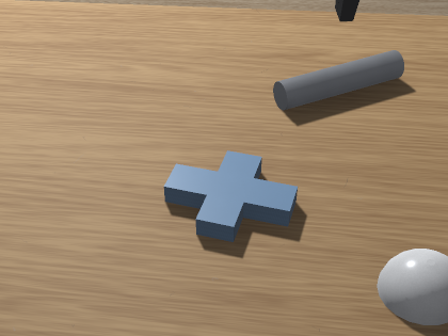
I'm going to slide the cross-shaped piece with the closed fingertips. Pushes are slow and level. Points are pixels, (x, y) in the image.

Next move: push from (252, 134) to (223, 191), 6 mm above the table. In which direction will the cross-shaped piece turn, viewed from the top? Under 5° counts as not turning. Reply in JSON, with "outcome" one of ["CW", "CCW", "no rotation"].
{"outcome": "CCW"}
